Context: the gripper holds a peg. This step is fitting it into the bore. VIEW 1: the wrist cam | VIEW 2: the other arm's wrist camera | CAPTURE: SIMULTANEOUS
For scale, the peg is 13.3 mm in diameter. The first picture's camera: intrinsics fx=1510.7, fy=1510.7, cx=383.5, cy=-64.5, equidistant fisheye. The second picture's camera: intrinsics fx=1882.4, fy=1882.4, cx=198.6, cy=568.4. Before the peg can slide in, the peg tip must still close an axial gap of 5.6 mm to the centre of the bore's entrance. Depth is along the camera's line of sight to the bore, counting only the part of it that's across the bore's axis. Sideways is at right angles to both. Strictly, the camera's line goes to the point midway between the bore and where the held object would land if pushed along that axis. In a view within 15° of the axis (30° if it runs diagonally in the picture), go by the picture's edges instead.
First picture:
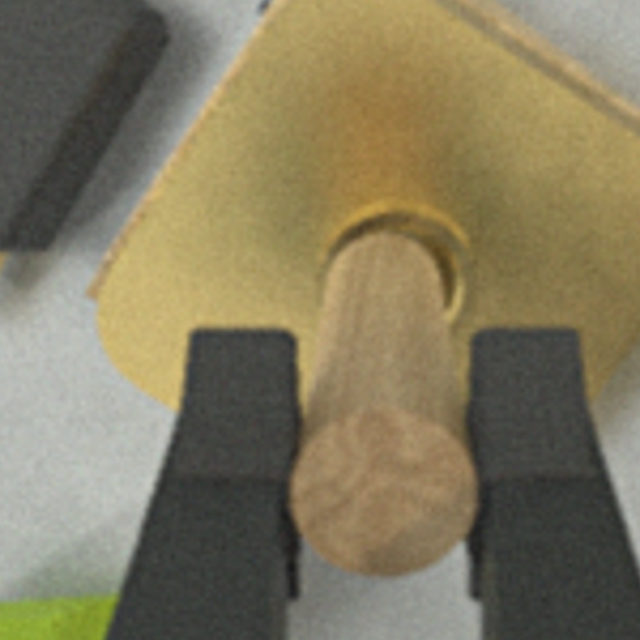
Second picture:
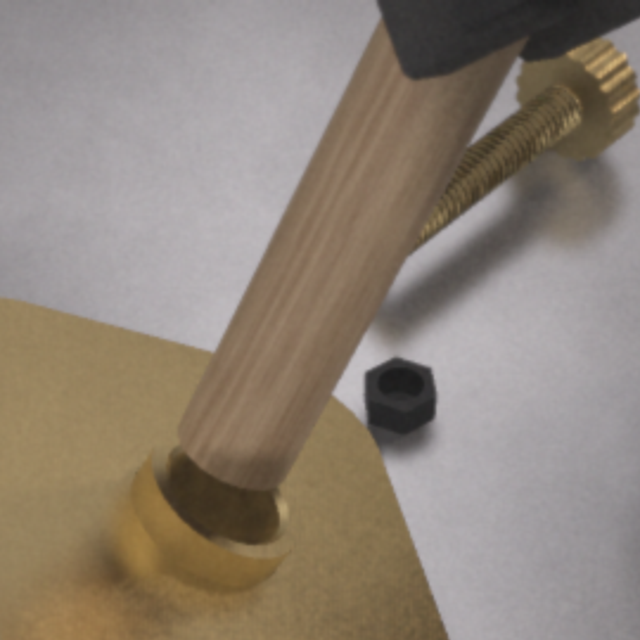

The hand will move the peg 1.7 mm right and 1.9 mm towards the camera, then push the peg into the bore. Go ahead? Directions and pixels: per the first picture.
Not yet. That move goes the wrong way. Tilt the peg's rear end 8° away from the camera, pivoting on its leading end. Shift the peg 1.7 mm right and 1.9 mm away from the camera. Then push it straight in.
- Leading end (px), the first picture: [383, 288]
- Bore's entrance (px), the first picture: [397, 287]
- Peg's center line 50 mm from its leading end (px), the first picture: [383, 409]
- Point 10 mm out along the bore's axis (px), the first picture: [398, 316]
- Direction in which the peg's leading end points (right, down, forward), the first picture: [0.00, 0.02, 1.00]
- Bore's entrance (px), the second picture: [228, 491]
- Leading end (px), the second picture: [232, 450]
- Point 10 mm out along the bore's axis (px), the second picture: [272, 431]
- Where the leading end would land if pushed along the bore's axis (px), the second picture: [208, 483]
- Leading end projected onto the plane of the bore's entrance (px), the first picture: [384, 272]
